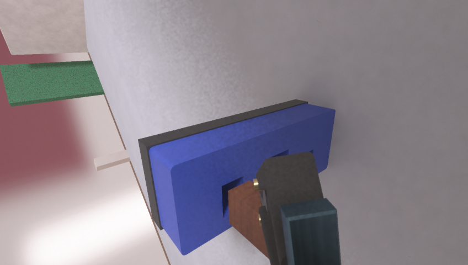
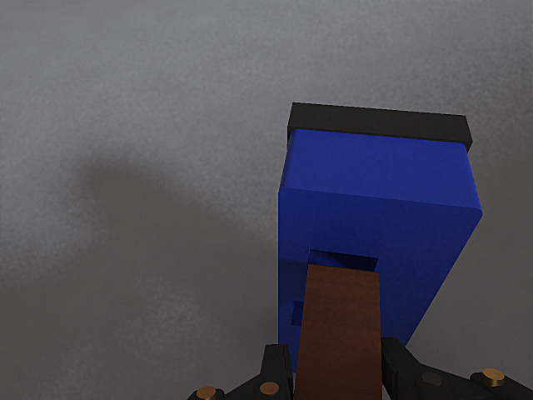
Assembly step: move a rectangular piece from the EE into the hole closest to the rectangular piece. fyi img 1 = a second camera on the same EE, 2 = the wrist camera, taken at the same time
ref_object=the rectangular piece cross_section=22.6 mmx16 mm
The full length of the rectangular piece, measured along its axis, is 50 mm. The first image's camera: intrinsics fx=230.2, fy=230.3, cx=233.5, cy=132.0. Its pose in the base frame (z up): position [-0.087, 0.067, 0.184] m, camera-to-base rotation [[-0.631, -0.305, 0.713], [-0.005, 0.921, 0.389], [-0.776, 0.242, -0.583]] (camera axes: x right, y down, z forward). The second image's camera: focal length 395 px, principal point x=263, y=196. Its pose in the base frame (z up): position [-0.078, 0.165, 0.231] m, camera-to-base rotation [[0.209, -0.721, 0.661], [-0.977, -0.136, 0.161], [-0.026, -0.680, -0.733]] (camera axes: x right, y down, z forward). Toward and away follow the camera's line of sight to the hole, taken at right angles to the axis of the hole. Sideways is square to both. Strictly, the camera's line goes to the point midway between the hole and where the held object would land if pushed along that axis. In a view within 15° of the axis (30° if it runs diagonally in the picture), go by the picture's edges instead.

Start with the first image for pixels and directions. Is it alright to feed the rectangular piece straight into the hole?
Yes. It's lined up and straight, so slide it straight in.
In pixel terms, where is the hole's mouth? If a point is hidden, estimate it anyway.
x=233, y=197
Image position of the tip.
x=238, y=200
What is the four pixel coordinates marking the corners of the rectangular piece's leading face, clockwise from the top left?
x=228, y=190, x=246, y=181, x=246, y=209, x=229, y=219
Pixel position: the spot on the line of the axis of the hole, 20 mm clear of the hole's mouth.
x=256, y=214
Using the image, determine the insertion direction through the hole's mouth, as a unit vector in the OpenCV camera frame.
[-0.63, -0.27, 0.73]
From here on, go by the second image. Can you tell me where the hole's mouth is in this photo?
x=340, y=266
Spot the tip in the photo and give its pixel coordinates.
x=340, y=278
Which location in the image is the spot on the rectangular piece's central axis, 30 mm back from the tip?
x=336, y=367
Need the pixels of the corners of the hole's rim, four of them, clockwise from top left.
x=309, y=249, x=378, y=258, x=370, y=283, x=306, y=275
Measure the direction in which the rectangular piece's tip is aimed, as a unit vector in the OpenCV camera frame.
[0.17, -0.73, 0.67]
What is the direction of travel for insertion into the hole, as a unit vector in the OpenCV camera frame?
[0.17, -0.73, 0.67]
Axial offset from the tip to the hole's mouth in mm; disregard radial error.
4.7 mm
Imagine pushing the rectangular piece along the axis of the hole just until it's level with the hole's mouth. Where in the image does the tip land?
x=341, y=266
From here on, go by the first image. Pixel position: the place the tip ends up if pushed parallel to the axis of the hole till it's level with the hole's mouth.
x=233, y=196
